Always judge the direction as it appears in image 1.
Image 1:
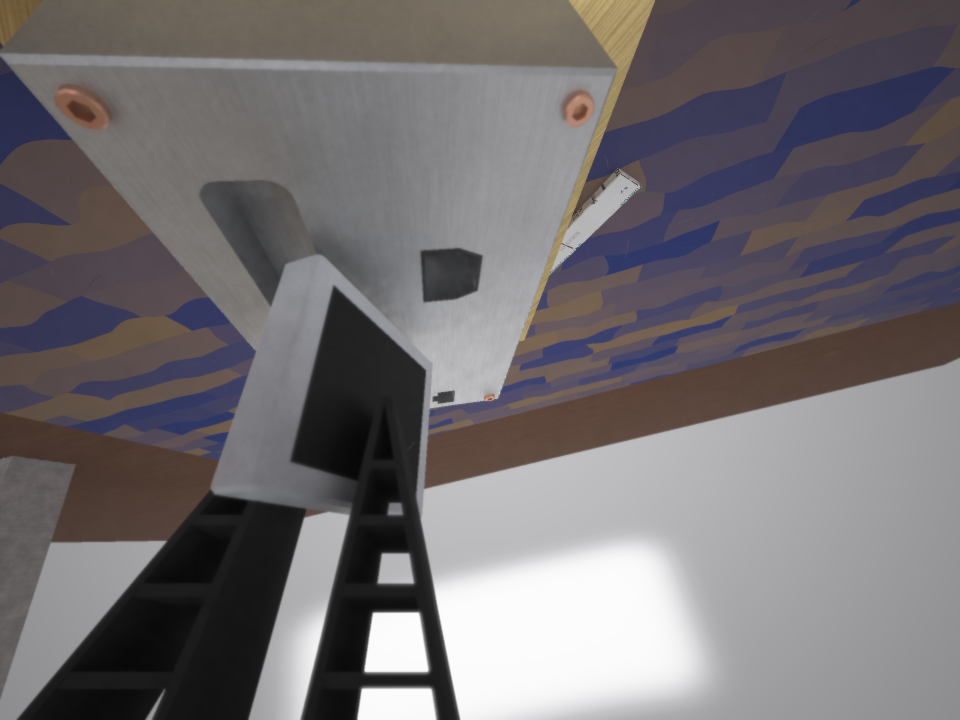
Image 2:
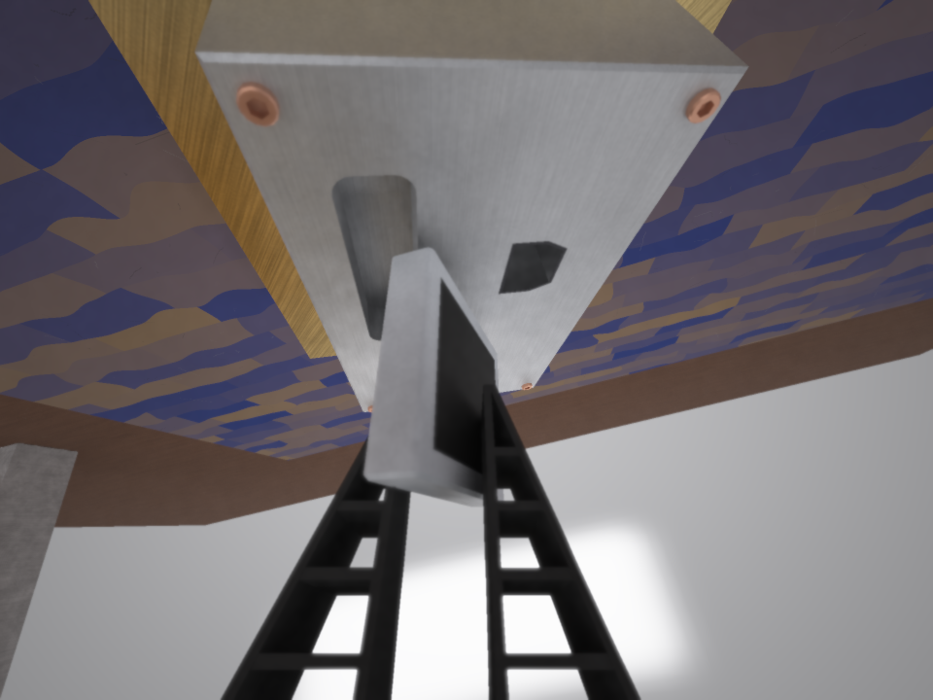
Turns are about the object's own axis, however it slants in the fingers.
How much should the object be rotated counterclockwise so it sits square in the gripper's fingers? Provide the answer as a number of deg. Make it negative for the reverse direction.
-20
